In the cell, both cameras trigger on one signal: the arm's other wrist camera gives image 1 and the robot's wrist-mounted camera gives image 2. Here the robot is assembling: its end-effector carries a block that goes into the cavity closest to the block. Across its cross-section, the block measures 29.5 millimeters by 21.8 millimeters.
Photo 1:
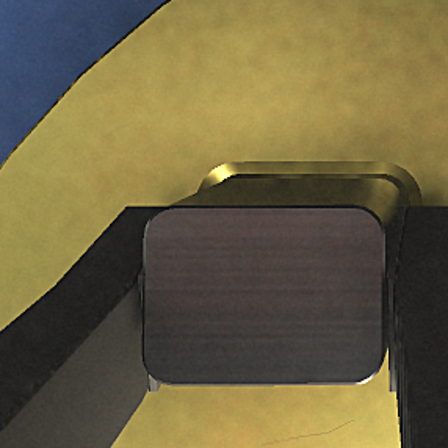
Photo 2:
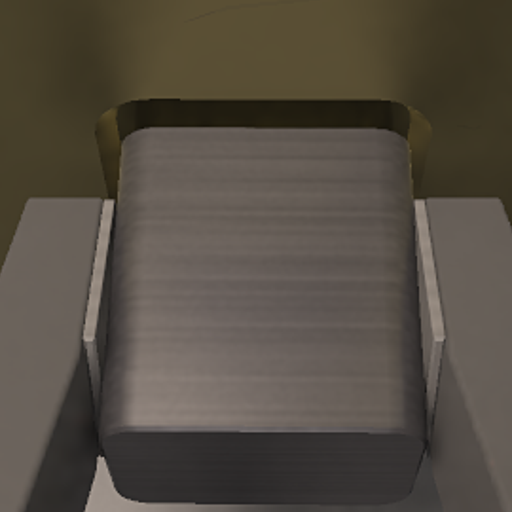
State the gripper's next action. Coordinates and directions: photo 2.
It's lined up and straight, so guide it straight in.
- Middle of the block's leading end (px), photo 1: (305, 251)
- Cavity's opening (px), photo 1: (308, 250)
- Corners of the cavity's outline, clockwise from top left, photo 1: (208, 174), (409, 174), (408, 326), (207, 326)
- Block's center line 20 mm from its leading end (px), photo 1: (281, 276)
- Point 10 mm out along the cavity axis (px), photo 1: (297, 262)
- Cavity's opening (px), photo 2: (263, 172)
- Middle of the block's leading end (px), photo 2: (265, 182)
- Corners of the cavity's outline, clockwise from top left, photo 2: (110, 110), (416, 111), (395, 225), (131, 224)
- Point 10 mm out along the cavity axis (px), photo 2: (262, 253)
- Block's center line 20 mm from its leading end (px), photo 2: (264, 354)
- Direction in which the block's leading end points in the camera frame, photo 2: [0.01, -0.86, 0.51]
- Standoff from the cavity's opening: 1 mm
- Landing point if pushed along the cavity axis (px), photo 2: (265, 172)
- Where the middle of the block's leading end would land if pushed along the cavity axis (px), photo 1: (306, 249)
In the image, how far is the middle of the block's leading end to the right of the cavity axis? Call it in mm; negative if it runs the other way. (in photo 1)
0
